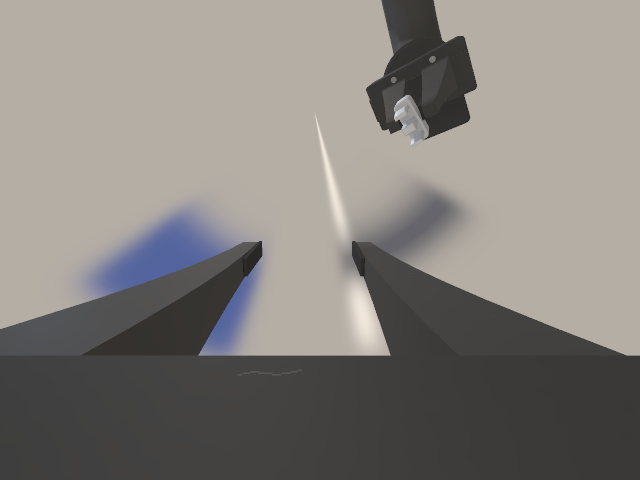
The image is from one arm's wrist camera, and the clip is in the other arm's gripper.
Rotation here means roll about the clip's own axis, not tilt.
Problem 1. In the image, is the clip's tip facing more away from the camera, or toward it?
Toward

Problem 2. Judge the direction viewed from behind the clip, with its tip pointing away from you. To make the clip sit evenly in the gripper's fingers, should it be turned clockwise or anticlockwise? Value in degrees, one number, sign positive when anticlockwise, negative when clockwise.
10.4
